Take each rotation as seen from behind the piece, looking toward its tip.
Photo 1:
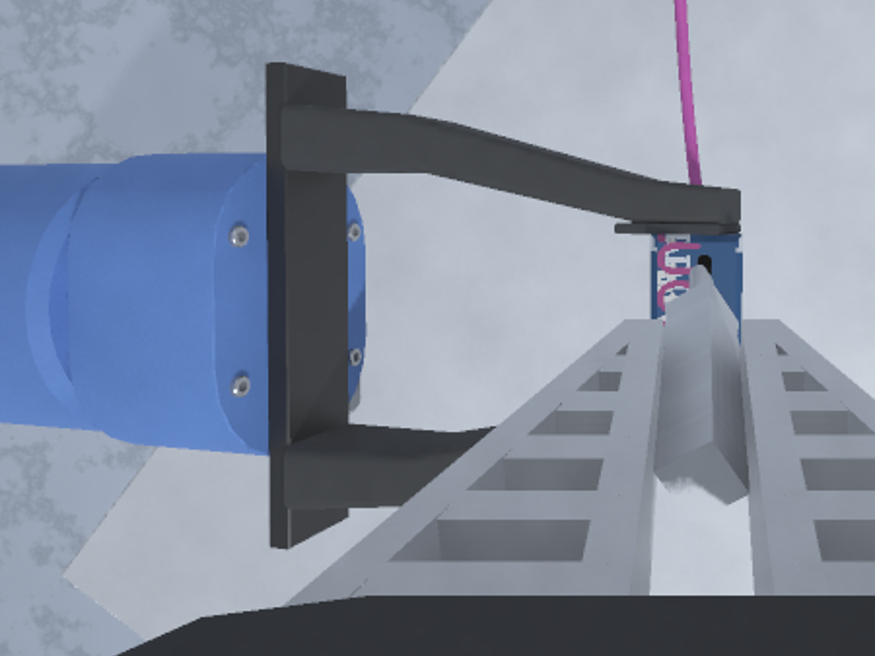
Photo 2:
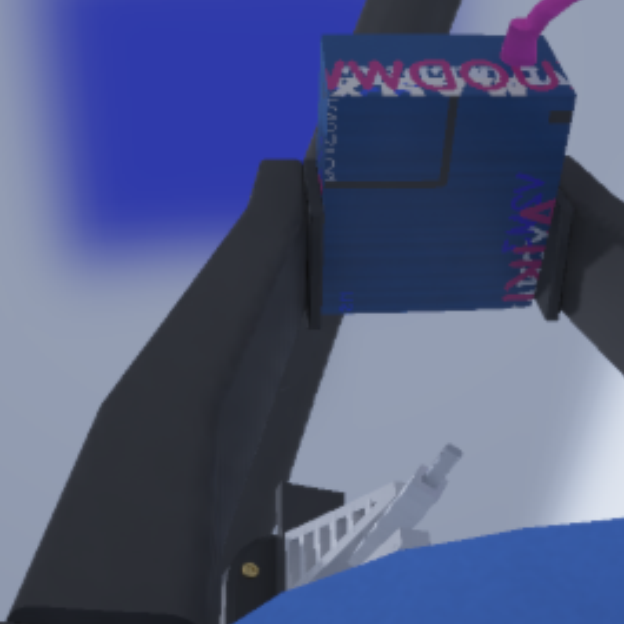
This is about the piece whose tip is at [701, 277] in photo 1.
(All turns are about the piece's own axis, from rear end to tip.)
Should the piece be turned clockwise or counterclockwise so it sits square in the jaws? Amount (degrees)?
Clockwise, 31.2°
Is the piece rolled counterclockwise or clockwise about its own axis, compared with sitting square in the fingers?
Counterclockwise
